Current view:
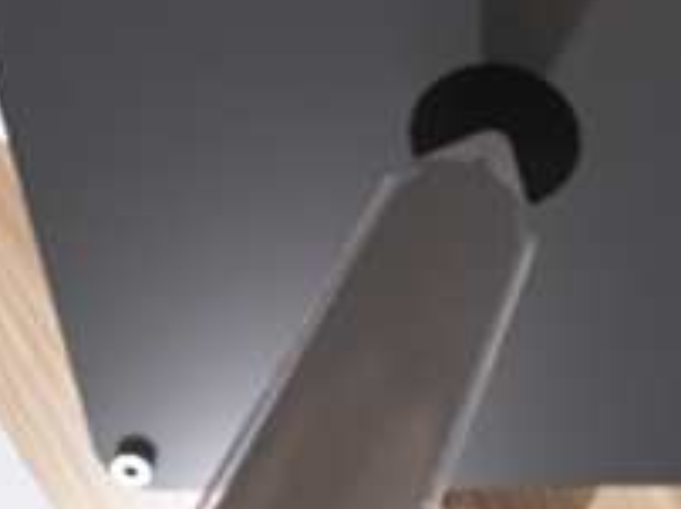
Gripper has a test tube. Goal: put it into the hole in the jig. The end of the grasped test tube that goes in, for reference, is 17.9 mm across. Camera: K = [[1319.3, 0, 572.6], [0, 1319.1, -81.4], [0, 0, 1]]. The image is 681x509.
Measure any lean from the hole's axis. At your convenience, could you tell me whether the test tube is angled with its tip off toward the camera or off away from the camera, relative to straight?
Toward
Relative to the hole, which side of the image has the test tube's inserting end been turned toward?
Right
